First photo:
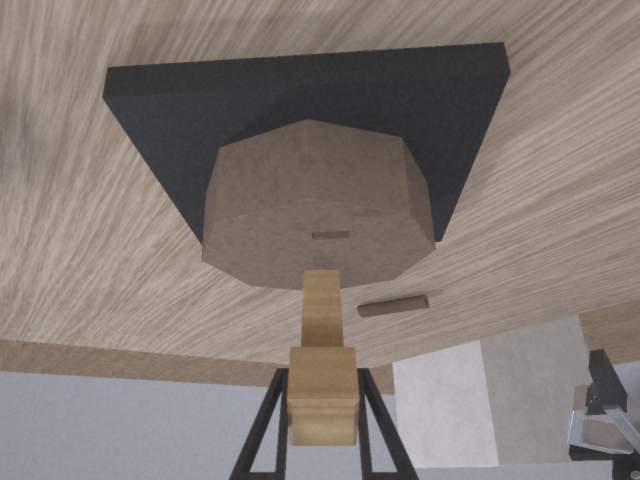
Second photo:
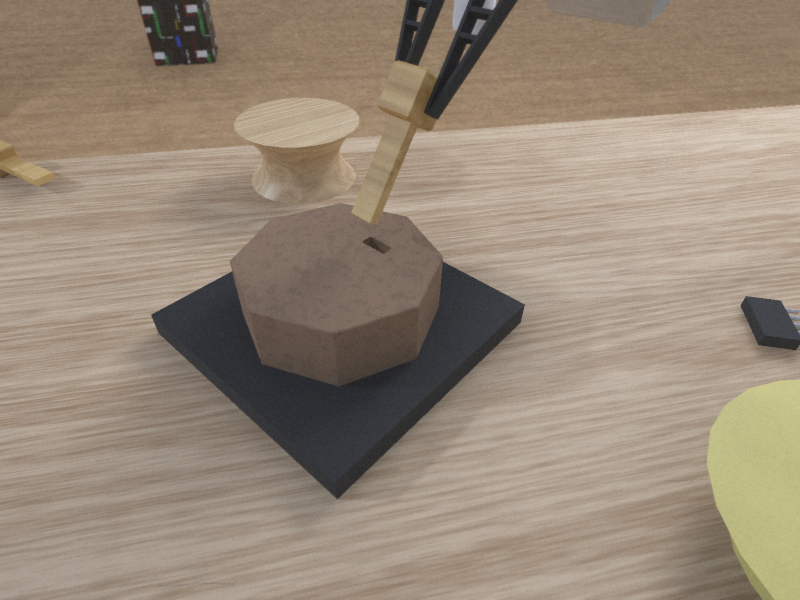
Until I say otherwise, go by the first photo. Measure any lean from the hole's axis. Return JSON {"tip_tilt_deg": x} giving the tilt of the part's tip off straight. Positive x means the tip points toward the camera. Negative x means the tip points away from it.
{"tip_tilt_deg": -34.0}
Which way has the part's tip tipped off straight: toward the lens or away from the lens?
Away from the lens, by 34.0°.
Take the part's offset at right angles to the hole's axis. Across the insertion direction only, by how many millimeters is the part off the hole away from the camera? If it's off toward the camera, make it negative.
+3.6 mm
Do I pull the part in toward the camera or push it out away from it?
Pull it in toward the camera, 3.6 mm.
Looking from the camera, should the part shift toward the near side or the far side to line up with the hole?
Near side
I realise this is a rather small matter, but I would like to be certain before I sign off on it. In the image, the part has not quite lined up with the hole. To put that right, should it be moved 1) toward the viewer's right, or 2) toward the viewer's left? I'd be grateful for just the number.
1
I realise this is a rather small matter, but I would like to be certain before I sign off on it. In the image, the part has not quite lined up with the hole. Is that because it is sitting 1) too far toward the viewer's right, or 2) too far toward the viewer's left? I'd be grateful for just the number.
2
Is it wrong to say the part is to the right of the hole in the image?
Yes
